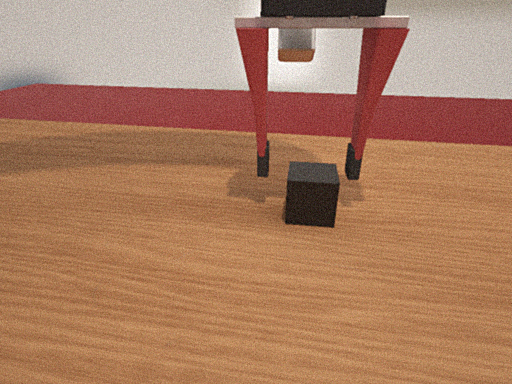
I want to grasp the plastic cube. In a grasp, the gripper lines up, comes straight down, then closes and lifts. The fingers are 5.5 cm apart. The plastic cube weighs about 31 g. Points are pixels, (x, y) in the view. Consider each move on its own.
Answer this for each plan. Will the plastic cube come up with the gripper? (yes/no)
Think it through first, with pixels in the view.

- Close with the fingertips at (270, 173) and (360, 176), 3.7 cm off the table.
Way in: clear.
Between the pads: nothing. They close 0.4 cm short of it.
Answer: no

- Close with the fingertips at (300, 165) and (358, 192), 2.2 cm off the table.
Way in: clear.
The fingers overlap it by 1.1 cm from their tips.
They meet a corner or a slope.
That's too steep for friction to hold.
Answer: no
